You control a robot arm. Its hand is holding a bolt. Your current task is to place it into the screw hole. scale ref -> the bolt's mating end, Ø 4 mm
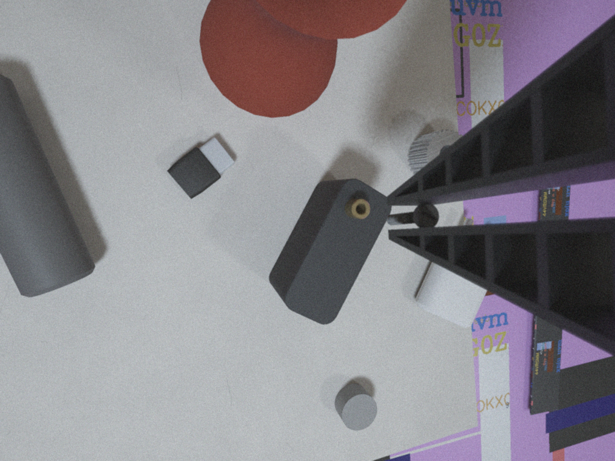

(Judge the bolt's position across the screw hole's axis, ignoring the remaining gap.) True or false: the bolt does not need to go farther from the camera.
True
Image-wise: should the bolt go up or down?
Up
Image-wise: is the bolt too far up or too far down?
Too far down
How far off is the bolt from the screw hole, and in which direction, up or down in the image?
2.5 mm down
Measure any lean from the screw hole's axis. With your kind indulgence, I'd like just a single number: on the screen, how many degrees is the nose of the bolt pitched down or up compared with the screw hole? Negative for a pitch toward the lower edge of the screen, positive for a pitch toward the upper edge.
-7°
